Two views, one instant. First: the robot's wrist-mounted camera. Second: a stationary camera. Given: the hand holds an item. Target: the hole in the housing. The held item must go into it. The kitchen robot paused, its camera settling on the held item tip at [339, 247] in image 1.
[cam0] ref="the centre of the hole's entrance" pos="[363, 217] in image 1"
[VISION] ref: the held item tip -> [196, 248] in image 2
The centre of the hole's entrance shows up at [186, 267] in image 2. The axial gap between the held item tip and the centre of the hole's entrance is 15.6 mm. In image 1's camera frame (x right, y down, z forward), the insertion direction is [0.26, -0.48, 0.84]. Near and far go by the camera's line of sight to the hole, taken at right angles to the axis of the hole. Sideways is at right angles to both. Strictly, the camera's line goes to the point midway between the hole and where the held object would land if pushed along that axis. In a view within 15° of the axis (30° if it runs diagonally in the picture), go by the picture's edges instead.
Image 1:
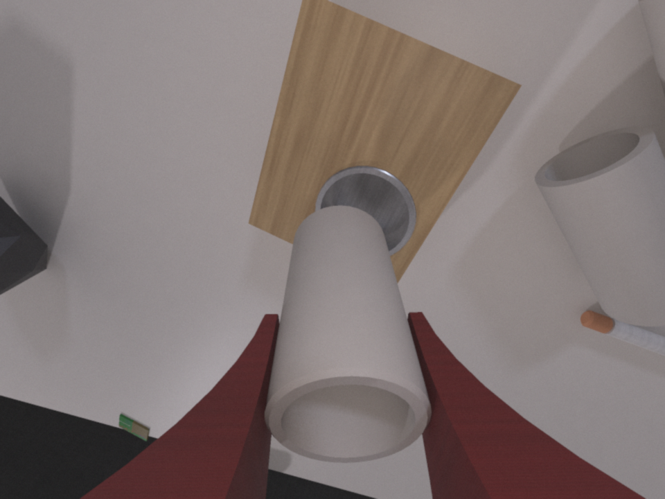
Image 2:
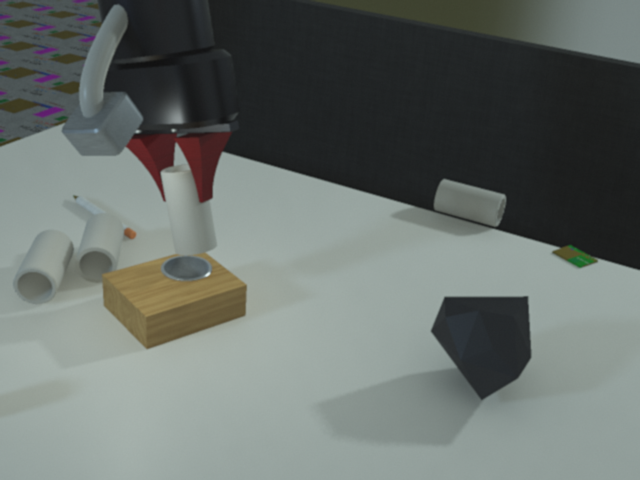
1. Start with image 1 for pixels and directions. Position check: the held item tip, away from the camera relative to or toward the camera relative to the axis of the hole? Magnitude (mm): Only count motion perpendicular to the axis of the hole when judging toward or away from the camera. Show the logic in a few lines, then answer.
Image 1: tip at [339, 247], hole at [363, 217]
Image 2: tip at [196, 248], hole at [186, 267]
Let g be the gap along the axis, d the offset away from image 1's camera, and s the offset to the right in image 1
s ≈ -3.1 mm
In image 1 it looks 12.3 mm out along the axis: 0.44 g + 0.9 d + 0.03 s = 12.3
In image 2 it looks 13.8 mm out along the axis: 0.87 g + 0.25 d + 0.43 s = 13.8
Solving: g = 15.6 mm, d = 6.1 mm
=> Away, 6.1 mm

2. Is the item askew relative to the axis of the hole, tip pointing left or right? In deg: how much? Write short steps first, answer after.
Tip at [339, 247]
50 mm back along its center line: [345, 376]
If it were straight, that would be at [281, 360]
The difference has a component of 64.5 px right
At about 4.76 px/mm, that's 64.5 / 4.76 = 13.6 mm
Its back end leans asin(13.6 / 50) = 16° that way, so its tip points left
=> Left, 16°

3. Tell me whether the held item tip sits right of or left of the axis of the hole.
Left

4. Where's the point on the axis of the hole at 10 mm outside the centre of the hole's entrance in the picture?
[357, 229]

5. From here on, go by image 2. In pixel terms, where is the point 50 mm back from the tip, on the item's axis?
[184, 182]

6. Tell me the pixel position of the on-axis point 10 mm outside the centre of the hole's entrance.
[186, 255]

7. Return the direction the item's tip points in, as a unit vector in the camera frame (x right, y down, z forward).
[0.12, 0.95, 0.28]

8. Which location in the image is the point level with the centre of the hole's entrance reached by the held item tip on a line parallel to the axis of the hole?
[196, 266]

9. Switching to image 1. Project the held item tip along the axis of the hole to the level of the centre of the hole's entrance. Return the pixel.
[349, 227]

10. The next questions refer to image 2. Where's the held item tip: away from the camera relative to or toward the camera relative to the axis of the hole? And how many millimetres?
Away, 0.5 mm

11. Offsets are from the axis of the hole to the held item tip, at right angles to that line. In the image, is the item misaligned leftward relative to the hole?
No

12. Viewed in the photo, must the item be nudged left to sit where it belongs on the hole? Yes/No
Yes

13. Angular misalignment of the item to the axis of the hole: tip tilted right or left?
Right

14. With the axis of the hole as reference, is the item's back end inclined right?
No
